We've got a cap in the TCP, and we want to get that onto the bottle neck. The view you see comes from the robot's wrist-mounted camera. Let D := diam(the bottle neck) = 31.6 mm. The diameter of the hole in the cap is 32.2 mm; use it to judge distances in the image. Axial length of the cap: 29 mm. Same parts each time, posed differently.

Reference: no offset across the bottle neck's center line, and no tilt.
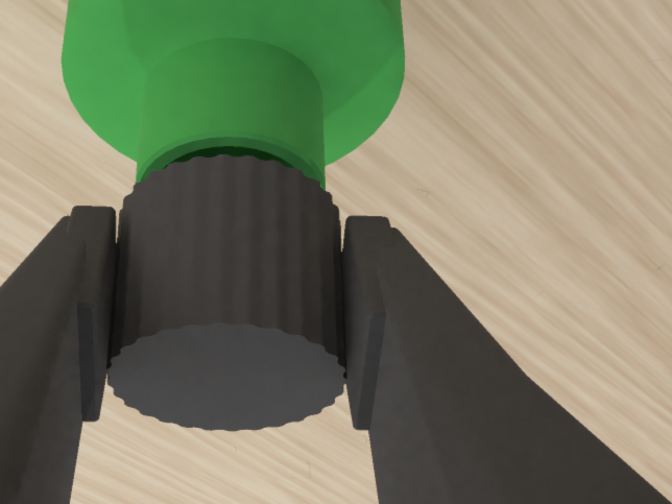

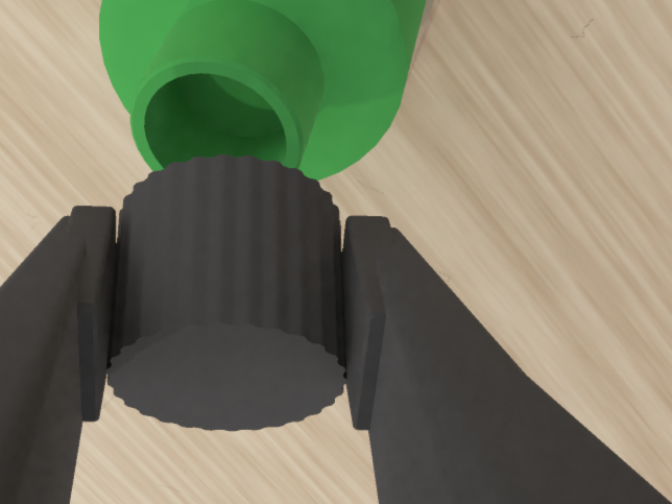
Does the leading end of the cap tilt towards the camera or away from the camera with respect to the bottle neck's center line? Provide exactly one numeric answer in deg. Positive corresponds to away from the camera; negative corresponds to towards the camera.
-10.0
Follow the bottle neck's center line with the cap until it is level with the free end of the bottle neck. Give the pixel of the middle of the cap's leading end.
[257, 152]

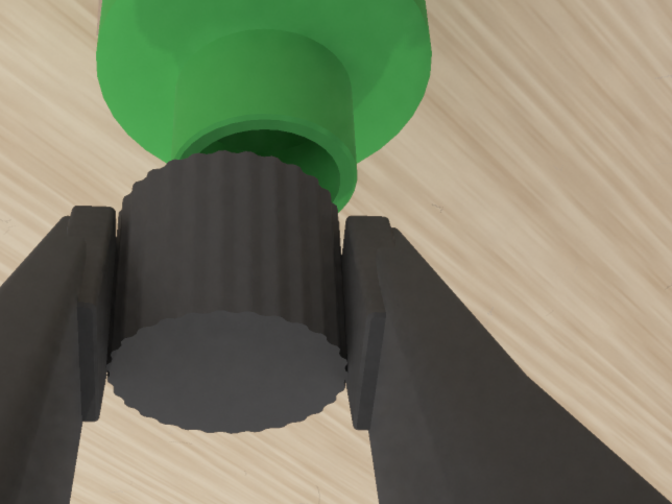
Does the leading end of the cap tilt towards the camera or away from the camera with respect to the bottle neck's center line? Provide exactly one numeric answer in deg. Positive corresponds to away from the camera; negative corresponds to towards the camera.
-0.1
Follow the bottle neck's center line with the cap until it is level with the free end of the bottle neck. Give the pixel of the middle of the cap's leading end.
[229, 181]

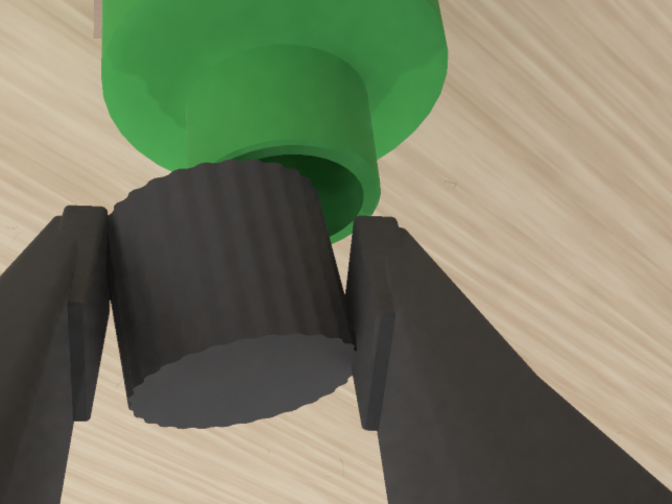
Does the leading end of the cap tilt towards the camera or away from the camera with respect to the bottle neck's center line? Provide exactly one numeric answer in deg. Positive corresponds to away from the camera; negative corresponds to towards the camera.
-5.7
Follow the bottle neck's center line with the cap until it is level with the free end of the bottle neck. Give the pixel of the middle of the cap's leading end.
[209, 206]

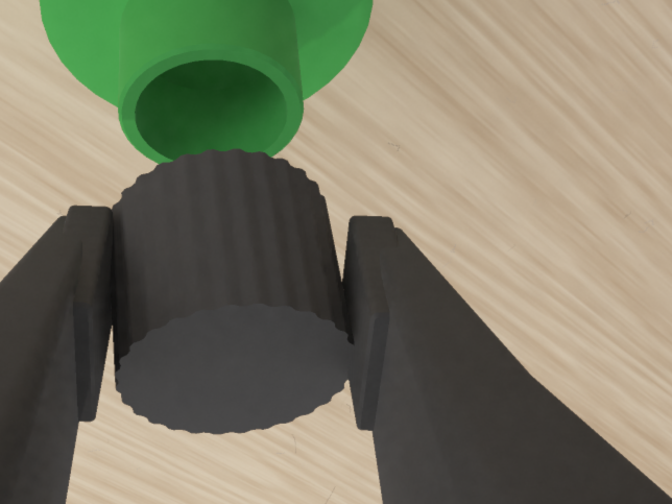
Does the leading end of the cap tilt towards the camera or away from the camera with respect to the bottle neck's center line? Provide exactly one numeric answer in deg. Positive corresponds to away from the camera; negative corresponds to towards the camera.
2.6
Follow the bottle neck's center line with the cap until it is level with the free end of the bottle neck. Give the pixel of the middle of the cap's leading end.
[214, 134]

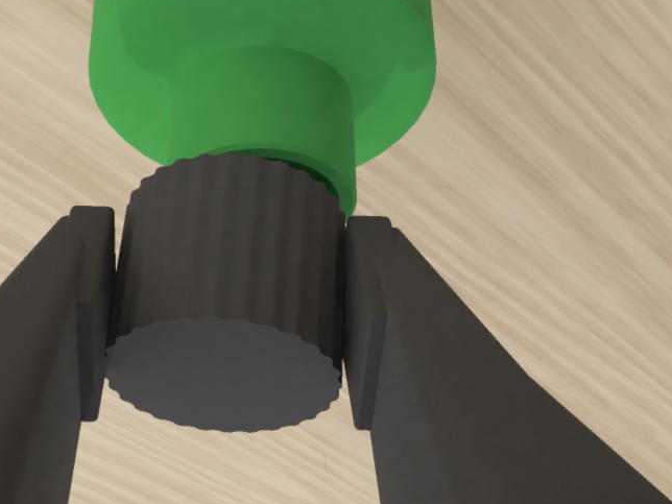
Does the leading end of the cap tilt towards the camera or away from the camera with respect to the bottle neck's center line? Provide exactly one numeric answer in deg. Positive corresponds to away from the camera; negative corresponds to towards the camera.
3.2
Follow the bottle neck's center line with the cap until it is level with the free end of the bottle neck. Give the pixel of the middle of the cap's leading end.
[236, 207]
